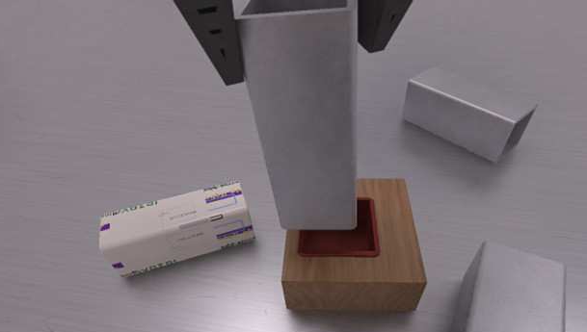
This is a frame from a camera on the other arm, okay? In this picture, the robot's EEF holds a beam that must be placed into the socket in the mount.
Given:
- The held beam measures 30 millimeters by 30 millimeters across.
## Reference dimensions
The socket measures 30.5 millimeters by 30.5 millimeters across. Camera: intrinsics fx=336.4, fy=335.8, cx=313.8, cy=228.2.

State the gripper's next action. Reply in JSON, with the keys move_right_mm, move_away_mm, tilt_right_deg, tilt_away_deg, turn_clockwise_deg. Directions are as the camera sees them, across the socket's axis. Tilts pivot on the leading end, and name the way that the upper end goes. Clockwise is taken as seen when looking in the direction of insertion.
{"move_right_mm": 7.7, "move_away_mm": -0.5, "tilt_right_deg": 3, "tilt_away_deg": -1, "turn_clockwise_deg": -3}
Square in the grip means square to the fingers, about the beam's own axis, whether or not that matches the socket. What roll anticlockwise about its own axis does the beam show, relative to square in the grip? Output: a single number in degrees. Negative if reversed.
-29
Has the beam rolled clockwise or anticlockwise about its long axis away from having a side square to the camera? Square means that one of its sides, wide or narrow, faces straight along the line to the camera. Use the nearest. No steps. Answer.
clockwise
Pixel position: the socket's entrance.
(338, 223)
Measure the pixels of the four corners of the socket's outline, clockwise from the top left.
(305, 199), (369, 199), (375, 251), (302, 250)
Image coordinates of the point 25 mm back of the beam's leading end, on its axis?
(315, 153)
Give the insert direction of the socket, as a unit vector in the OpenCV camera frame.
[0.03, 0.65, 0.76]
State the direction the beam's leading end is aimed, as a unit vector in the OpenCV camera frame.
[0.09, 0.66, 0.74]
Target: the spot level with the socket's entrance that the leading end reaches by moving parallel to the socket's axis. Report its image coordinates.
(320, 222)
